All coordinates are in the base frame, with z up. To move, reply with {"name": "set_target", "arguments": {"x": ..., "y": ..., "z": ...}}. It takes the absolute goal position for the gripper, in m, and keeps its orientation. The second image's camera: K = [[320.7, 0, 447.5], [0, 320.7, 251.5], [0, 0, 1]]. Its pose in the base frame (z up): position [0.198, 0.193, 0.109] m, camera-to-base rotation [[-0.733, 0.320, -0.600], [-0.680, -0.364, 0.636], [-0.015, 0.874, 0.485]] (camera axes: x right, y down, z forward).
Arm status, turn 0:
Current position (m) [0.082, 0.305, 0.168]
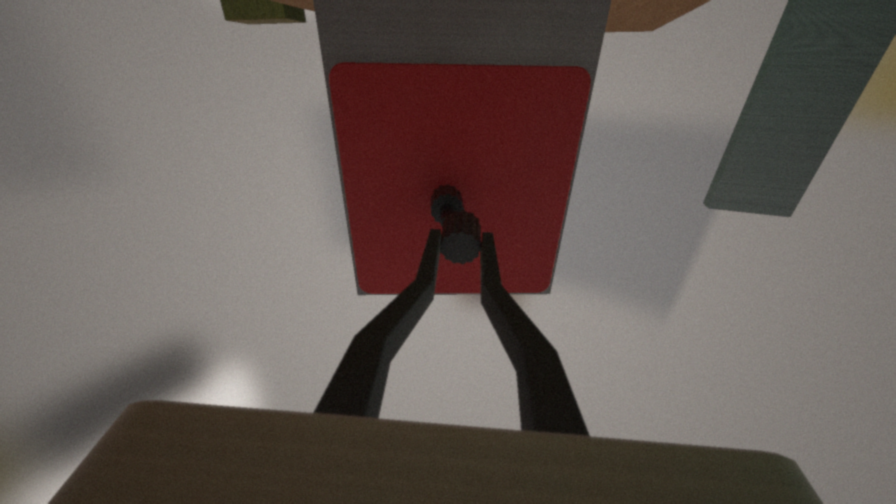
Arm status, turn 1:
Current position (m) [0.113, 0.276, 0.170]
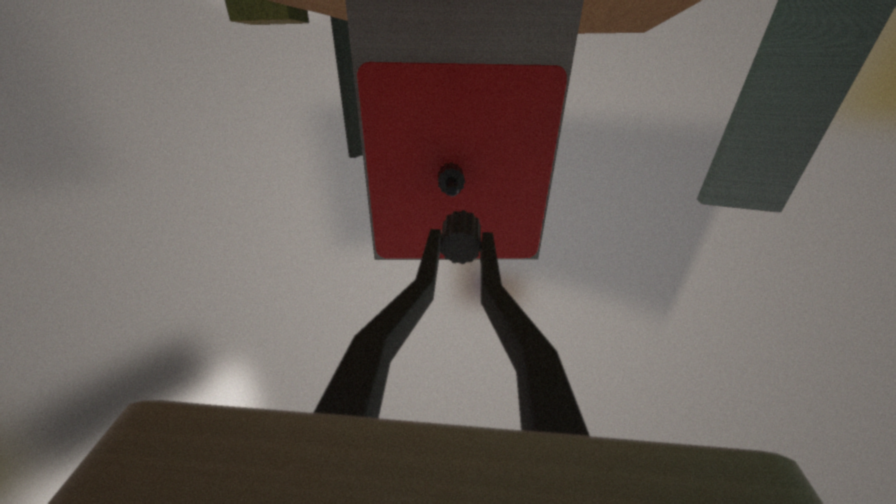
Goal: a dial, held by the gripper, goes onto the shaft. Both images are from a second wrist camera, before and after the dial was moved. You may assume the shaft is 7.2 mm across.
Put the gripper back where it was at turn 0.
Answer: {"name": "set_target", "arguments": {"x": 0.082, "y": 0.305, "z": 0.168}}
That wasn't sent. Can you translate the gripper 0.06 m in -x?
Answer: {"name": "set_target", "arguments": {"x": 0.053, "y": 0.276, "z": 0.170}}
